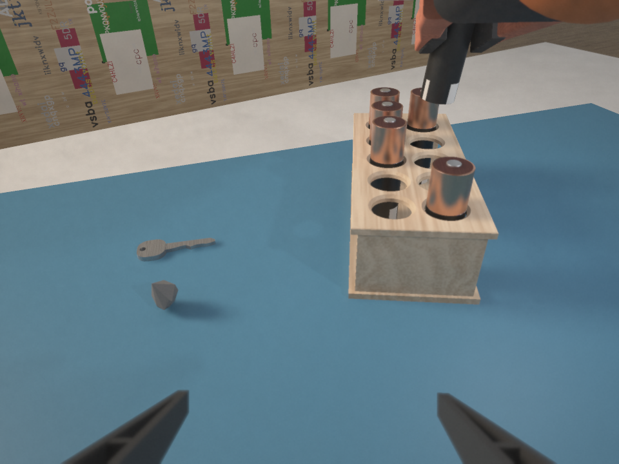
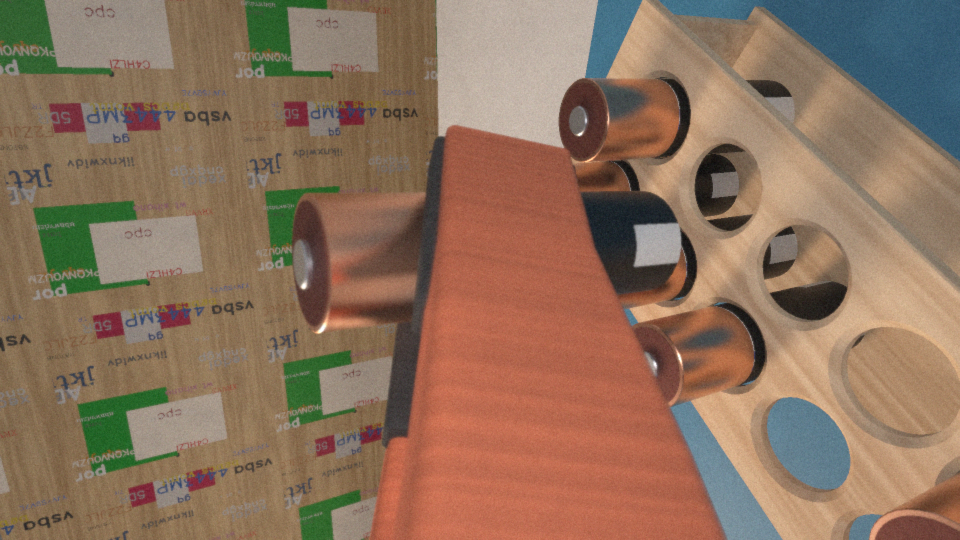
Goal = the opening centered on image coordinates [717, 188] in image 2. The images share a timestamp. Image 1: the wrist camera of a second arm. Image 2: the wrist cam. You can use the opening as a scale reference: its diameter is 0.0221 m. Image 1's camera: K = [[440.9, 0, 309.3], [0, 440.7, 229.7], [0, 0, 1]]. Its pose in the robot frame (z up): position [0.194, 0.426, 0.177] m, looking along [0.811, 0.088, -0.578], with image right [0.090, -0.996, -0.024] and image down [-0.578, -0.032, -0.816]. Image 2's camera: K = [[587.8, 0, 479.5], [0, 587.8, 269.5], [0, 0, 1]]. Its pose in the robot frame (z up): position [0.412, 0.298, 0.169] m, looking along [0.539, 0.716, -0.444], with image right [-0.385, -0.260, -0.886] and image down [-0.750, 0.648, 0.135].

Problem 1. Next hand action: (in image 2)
Tilt the gripped battery's back end 4° down in the image and 4° farther from the camera, pivoting on its tip. Shift the gripped battery 9.8 mm up in the image and 9.1 mm farther from the camera. Then push it straight in.
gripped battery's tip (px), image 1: (436, 98)
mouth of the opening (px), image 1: (426, 141)
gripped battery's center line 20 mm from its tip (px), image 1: (445, 65)
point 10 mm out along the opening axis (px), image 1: (427, 127)
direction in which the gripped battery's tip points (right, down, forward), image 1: [-0.07, 0.81, 0.59]
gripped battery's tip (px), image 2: (642, 241)
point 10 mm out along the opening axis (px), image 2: (688, 191)
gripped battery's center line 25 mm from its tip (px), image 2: (547, 247)
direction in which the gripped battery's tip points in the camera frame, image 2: [0.86, -0.07, 0.51]
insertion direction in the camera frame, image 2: [0.89, -0.14, 0.44]
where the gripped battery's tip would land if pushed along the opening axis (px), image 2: (752, 224)
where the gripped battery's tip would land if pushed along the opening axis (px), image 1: (429, 149)
